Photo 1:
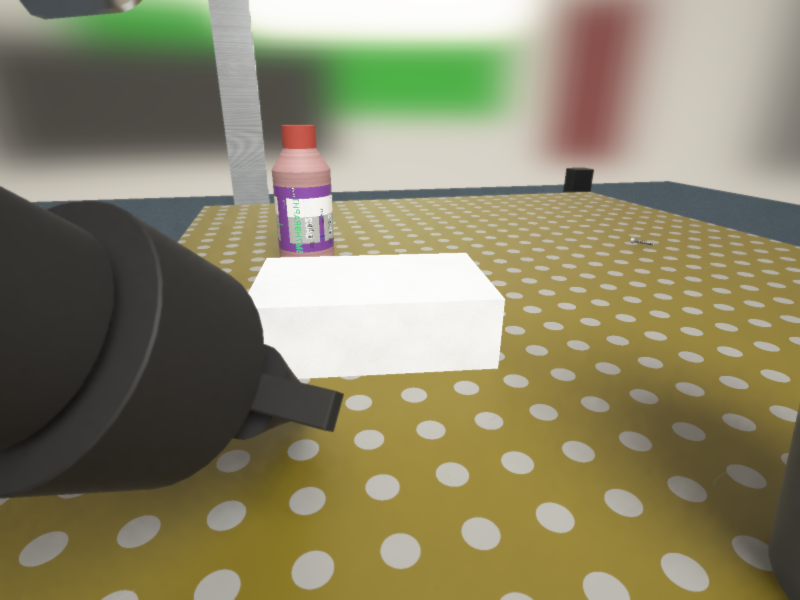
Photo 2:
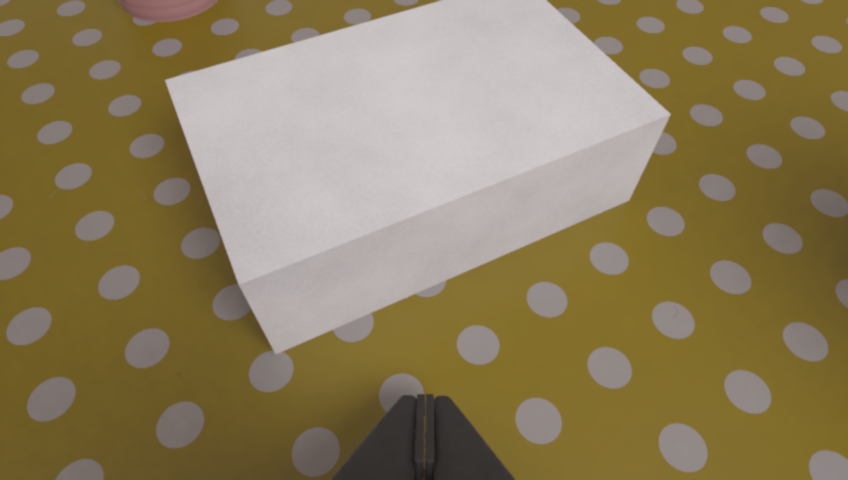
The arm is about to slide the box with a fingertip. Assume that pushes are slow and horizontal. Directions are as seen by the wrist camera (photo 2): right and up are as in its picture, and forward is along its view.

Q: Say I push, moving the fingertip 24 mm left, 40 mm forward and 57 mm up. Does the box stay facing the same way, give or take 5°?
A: No.
